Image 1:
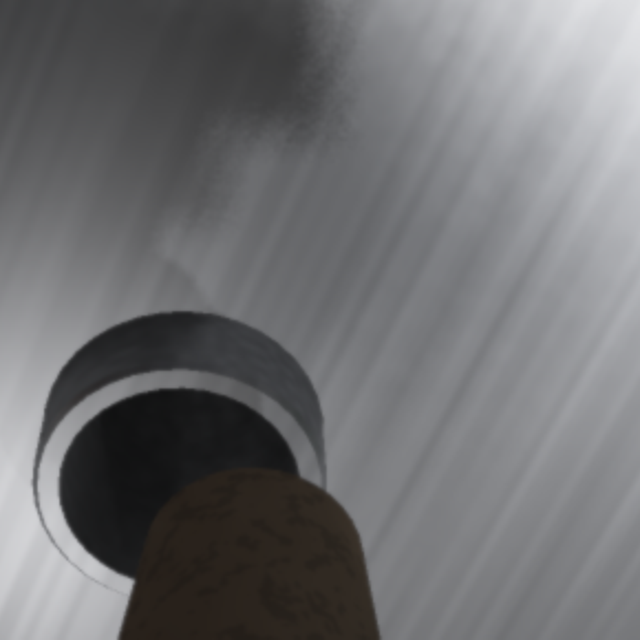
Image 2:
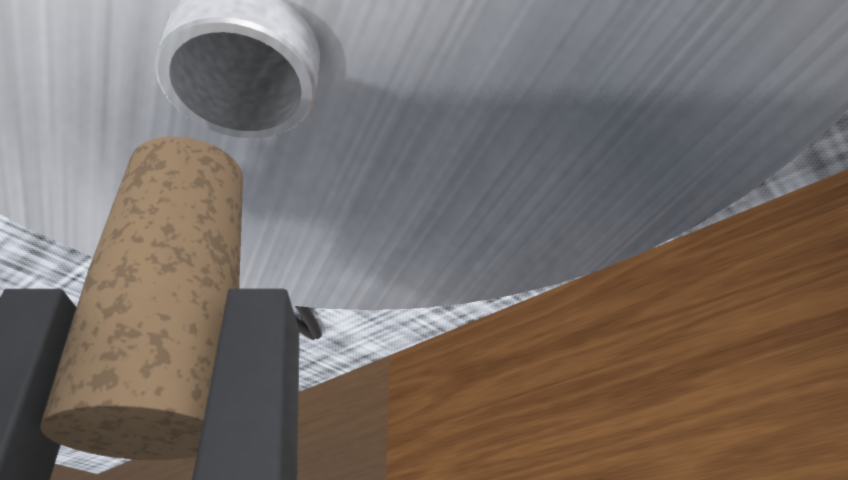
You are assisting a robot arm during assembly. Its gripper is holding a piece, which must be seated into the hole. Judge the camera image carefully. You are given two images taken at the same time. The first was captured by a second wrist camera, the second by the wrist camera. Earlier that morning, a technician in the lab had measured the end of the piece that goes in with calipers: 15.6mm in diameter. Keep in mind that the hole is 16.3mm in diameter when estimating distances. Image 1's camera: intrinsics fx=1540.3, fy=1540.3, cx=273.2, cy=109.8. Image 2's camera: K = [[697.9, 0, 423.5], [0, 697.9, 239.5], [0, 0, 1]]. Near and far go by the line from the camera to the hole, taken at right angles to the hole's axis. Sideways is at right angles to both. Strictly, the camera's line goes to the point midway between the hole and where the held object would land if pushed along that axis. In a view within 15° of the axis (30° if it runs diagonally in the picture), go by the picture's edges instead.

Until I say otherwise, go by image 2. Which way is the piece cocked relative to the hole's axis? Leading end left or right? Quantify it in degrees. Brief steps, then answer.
Leading end at (187, 172)
30 mm back along its center line: (140, 414)
If it were straight, that would be at (125, 409)
The difference has a component of 15.9 px right
At about 11.01 px/mm, that's 15.9 / 11.01 = 1.4 mm
Its back end leans asin(1.4 / 30) = 3° that way, so its leading end points left
=> left, 3 degrees

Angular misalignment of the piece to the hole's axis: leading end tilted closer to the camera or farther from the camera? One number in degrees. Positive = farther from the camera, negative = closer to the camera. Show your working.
If it were straight, the piece would be seen about 51° from end-on
It's seen about 53° from end-on
Its back end leans 53 - 51 = 2° farther from the camera, so its leading end points closer to the camera
=> -2

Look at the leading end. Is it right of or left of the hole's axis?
left

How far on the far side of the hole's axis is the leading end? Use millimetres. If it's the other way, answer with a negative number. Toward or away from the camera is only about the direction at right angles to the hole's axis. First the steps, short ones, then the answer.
Image 2: leading end at (187, 172), hole at (236, 85)
Image 1: leading end at (253, 562), hole at (179, 490)
Let g be the gap along the axis, d the offset away from image 2's camera, and s the offset to the right in image 2
s ≈ -3.1 mm
In image 2 it looks 11.6 mm out along the axis: 0.69 g + 0.72 d + 0.02 s = 11.6
In image 1 it looks 3.9 mm out along the axis: 0.6 g - 0.75 d - 0.27 s = 3.9
Solving: g = 11.5 mm, d = 5.1 mm
=> 5.1
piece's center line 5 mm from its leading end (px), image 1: (251, 617)
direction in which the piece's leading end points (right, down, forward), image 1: [0.01, -0.34, 0.94]
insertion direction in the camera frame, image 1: [-0.02, -0.39, 0.92]
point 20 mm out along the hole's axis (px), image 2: (207, 209)
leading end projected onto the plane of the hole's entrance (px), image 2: (205, 106)
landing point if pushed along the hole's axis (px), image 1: (252, 447)

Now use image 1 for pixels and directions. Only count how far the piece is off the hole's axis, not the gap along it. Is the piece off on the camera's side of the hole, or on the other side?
the camera's side
